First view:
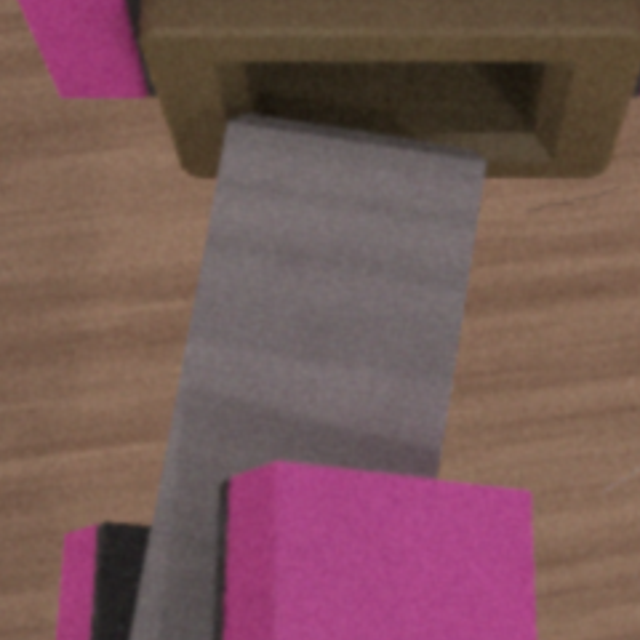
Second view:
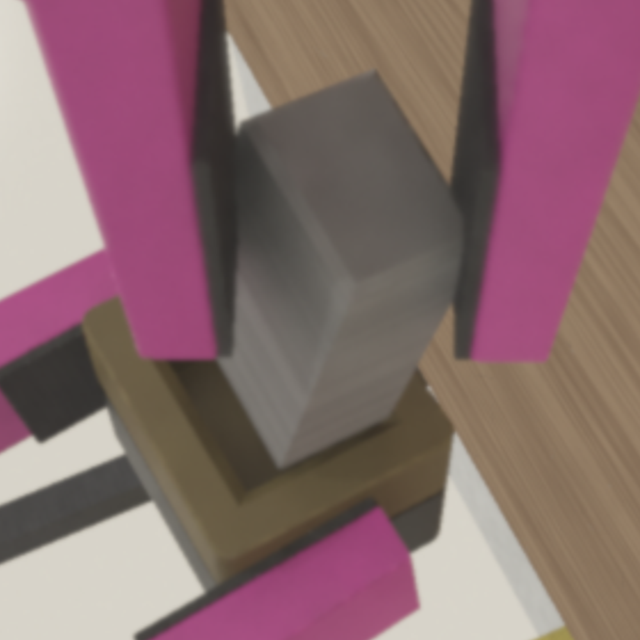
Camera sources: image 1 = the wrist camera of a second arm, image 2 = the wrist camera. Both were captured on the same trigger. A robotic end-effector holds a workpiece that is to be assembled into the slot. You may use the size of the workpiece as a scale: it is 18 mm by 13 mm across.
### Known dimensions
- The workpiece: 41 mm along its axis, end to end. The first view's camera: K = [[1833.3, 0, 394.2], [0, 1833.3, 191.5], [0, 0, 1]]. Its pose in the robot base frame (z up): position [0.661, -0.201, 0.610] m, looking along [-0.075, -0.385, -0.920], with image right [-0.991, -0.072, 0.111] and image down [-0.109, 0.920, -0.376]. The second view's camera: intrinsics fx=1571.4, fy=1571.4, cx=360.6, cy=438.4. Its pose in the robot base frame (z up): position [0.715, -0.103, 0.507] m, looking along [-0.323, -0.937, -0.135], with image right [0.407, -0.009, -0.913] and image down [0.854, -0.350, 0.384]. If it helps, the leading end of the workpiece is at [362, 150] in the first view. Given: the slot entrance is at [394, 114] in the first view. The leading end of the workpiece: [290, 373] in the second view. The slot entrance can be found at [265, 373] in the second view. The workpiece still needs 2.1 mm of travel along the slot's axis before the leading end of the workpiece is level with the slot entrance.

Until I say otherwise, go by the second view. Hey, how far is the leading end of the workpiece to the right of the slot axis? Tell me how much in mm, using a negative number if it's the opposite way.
3

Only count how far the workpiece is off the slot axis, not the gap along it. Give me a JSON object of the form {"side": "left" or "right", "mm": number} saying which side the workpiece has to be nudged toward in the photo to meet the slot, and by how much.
{"side": "left", "mm": 3}

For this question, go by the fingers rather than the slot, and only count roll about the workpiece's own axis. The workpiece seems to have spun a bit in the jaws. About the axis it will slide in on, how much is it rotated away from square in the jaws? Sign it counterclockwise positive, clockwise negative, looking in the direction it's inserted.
30.4°

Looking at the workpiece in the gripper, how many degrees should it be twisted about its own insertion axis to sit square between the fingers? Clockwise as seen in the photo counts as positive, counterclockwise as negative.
30.4°

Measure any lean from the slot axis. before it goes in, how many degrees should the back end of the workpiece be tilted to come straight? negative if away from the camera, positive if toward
-5.7°

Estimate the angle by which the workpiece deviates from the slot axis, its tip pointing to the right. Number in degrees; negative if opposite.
-9.8

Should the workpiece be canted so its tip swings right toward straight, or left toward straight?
Right

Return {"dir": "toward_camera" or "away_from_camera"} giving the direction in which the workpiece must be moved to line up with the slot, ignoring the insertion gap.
{"dir": "away_from_camera"}
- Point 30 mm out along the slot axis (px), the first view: [394, 536]
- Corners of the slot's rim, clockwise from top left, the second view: [152, 331], [282, 268], [380, 416], [245, 486]
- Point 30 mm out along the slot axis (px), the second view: [249, 213]
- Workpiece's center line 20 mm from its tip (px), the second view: [322, 288]
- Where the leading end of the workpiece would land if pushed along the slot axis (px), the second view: [291, 382]
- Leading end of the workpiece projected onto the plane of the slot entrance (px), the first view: [362, 124]

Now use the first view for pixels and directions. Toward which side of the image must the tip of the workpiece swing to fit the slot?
Left

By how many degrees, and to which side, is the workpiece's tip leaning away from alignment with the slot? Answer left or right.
9.2 degrees, right
